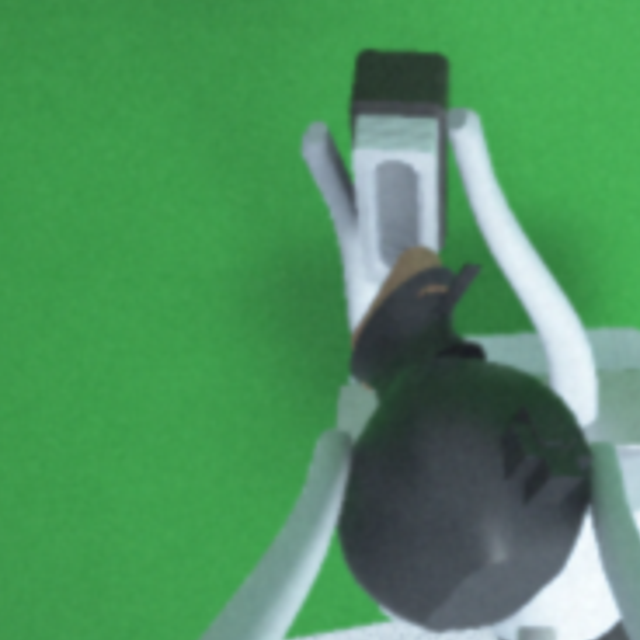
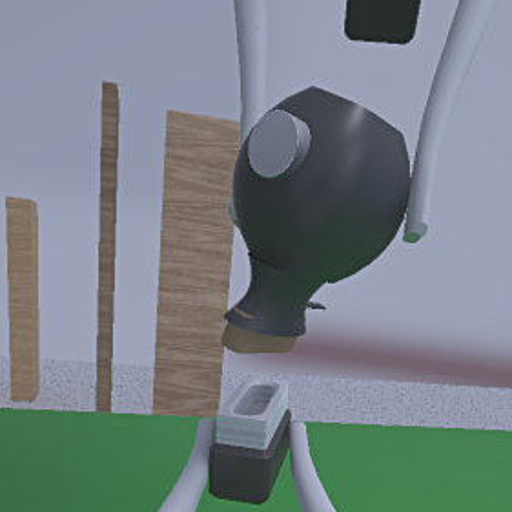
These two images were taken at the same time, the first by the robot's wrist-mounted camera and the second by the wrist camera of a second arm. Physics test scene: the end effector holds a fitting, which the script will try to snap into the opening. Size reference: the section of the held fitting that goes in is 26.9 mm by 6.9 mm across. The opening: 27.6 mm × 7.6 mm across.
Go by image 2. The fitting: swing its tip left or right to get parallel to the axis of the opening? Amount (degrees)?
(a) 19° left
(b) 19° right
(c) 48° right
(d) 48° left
b
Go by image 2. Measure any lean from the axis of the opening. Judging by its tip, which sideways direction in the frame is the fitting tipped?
Left
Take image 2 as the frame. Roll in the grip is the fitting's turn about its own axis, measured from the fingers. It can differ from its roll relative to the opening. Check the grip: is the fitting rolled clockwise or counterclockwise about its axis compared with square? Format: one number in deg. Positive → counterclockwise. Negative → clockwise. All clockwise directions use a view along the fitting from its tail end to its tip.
-28
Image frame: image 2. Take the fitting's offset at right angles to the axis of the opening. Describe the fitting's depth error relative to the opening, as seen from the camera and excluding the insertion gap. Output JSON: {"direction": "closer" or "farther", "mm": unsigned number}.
{"direction": "closer", "mm": 3}
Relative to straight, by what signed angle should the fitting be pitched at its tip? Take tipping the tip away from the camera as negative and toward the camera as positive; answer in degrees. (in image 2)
+4°
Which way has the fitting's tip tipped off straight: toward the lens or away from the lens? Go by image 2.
Away from the lens, by 4°.
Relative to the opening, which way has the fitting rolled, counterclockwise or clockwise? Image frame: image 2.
Clockwise
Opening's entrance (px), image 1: (396, 222)
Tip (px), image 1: (391, 298)
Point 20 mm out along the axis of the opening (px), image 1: (387, 314)
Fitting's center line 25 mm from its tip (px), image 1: (433, 417)
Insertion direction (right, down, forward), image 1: [0.04, -0.87, 0.49]
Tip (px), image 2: (257, 346)
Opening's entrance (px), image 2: (256, 396)
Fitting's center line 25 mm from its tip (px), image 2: (297, 253)
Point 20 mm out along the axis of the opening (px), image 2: (260, 323)
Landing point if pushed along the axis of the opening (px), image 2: (254, 399)
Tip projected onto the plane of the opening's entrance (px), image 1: (397, 233)
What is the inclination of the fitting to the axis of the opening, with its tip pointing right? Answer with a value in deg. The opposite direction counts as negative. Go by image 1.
-19
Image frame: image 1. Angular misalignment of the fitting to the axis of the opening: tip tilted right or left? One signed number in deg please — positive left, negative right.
19
